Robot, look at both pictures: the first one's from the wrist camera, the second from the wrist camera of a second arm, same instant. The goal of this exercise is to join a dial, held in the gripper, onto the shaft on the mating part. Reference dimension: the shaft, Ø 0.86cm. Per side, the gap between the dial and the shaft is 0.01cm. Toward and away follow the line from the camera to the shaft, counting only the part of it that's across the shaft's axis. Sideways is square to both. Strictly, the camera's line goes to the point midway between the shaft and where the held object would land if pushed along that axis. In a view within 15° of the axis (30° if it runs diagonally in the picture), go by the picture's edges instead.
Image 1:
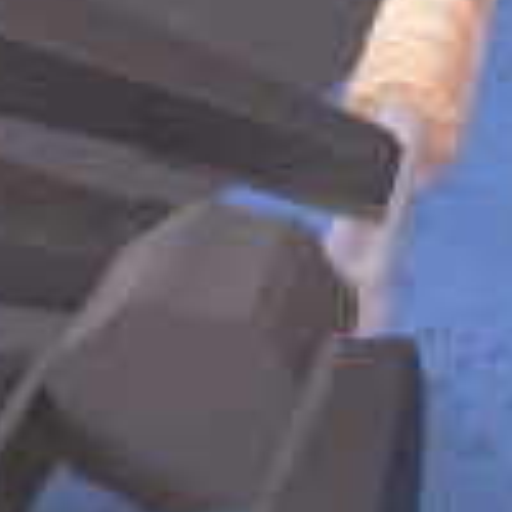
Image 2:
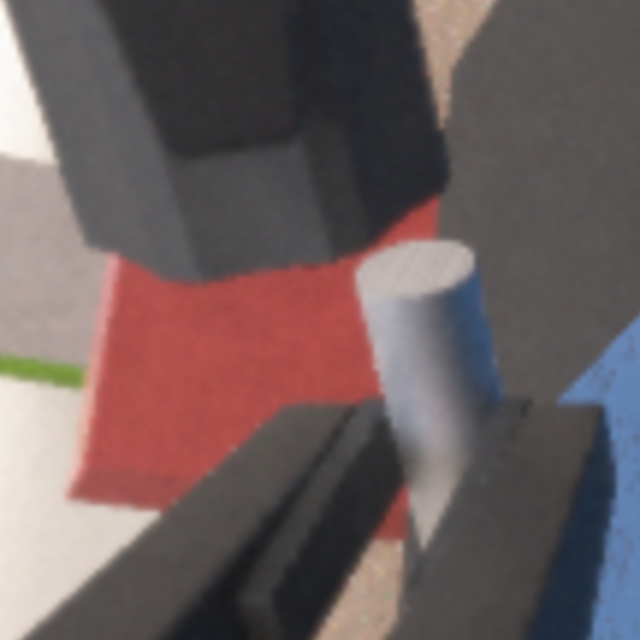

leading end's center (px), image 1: [237, 303]
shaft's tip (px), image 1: [346, 309]
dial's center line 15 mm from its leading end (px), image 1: [197, 386]
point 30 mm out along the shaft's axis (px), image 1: [296, 475]
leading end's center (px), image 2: [271, 194]
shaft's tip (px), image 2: [415, 267]
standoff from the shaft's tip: 12 mm
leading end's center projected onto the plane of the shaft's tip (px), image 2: [309, 339]
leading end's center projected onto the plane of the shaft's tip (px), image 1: [260, 248]
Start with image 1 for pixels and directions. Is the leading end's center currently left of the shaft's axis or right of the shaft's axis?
left
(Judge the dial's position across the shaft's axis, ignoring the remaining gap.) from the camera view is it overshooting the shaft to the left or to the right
to the left
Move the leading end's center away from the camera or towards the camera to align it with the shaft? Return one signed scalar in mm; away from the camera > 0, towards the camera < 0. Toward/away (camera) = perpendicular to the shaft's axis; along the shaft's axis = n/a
4
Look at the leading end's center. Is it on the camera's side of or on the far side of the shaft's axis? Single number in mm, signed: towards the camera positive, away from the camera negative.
4
